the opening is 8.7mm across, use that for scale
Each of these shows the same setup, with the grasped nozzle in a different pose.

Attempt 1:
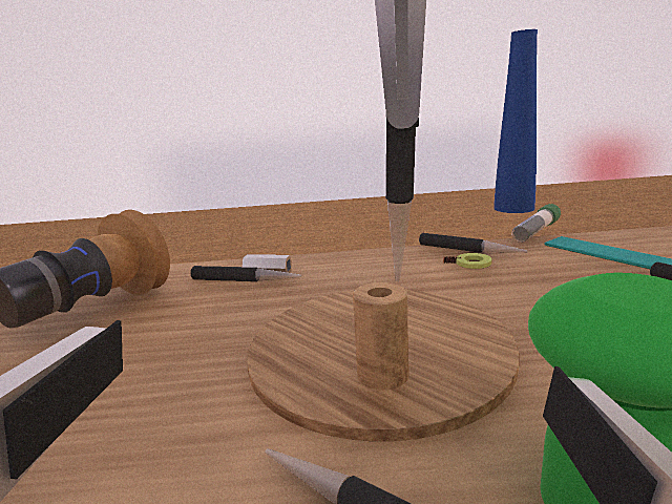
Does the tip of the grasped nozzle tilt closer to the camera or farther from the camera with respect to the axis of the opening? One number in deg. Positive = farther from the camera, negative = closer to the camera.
2
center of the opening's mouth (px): (379, 292)
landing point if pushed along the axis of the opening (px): (397, 291)
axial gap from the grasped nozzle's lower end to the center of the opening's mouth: 3.9 mm

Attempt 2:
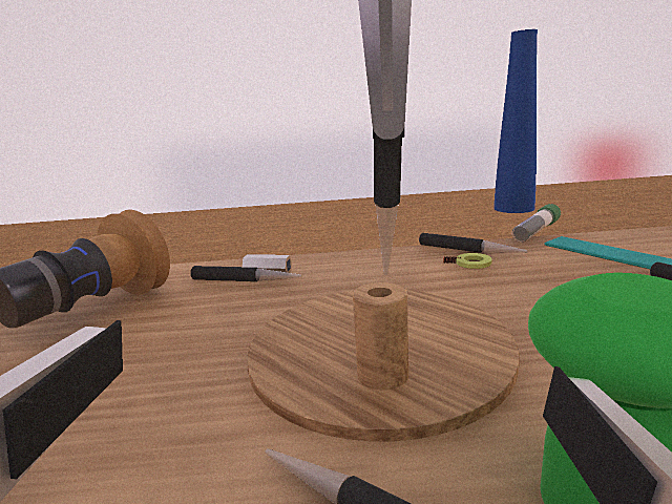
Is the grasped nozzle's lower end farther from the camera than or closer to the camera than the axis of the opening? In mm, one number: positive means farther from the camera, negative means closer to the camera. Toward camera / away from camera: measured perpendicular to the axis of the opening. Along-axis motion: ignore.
12.2
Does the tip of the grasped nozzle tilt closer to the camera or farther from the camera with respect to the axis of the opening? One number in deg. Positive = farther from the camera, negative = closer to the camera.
11
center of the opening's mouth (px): (379, 292)
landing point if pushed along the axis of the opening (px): (386, 279)
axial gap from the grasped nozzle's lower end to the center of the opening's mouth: 2.1 mm

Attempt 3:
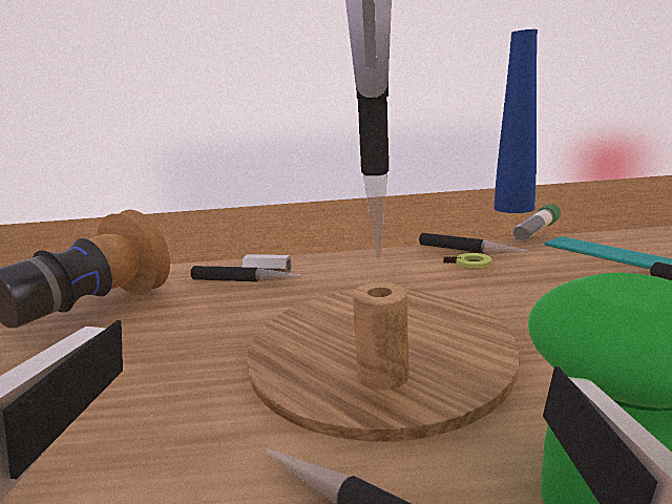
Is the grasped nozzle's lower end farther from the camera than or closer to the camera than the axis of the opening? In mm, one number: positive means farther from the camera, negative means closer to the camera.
0.0
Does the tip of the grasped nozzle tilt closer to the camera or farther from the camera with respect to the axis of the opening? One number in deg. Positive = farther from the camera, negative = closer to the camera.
0
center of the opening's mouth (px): (379, 292)
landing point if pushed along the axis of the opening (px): (379, 292)
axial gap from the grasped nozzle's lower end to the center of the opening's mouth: 13.0 mm

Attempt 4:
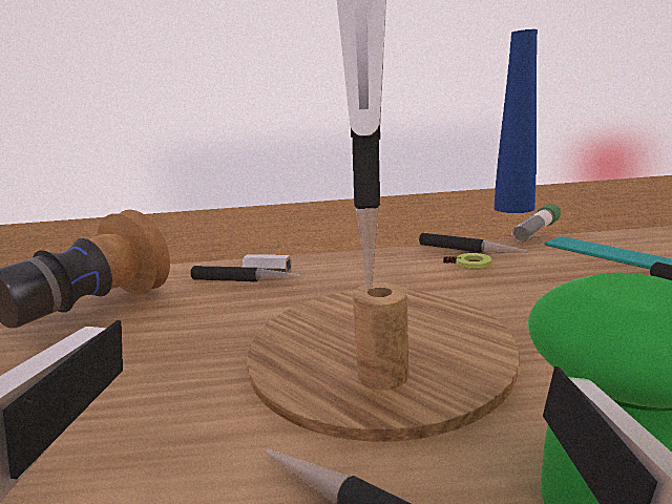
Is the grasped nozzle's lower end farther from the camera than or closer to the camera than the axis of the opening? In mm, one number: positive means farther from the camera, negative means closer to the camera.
0.4
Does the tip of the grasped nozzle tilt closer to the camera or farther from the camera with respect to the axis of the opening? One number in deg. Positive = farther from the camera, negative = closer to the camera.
-11
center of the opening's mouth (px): (379, 292)
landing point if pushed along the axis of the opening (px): (369, 292)
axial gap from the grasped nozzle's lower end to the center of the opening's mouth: 1.0 mm

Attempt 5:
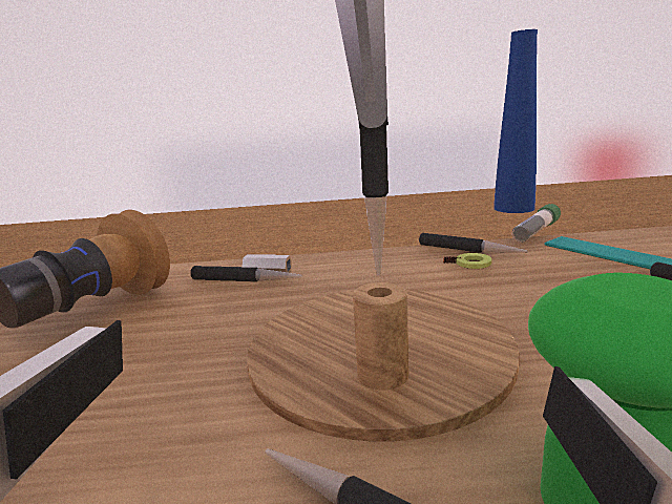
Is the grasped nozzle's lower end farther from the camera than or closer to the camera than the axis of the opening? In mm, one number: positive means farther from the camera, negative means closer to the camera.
6.2
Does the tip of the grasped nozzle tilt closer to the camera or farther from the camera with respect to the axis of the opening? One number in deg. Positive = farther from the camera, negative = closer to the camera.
-5
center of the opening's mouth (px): (379, 292)
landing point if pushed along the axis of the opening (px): (379, 285)
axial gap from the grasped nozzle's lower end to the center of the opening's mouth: 4.0 mm

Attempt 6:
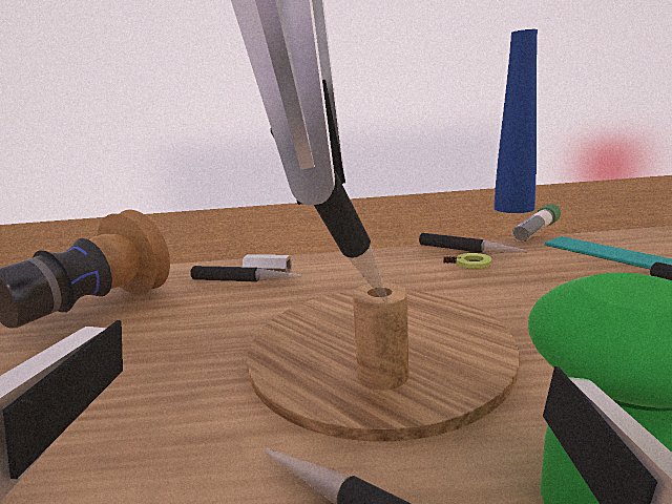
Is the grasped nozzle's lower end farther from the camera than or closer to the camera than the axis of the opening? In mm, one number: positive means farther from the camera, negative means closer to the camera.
-8.9
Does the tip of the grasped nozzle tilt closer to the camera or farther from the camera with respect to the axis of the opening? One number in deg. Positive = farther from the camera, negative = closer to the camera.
31
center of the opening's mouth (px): (379, 292)
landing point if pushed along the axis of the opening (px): (386, 302)
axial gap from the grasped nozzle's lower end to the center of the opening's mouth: 0.6 mm
